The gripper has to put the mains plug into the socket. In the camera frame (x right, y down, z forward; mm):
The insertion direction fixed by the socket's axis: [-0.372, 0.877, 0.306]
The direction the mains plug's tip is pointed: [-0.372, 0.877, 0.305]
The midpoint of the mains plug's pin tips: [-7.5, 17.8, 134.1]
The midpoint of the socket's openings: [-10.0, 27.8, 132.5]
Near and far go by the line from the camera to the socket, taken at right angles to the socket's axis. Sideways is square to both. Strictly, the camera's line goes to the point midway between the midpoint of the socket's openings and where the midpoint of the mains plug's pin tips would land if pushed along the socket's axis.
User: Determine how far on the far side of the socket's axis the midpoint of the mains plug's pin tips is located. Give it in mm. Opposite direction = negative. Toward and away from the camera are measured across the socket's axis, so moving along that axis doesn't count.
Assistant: +4.6

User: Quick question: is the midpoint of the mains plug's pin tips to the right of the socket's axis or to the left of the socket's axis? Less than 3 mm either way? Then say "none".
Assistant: none

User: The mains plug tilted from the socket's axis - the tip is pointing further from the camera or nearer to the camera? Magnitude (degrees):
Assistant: 0 degrees
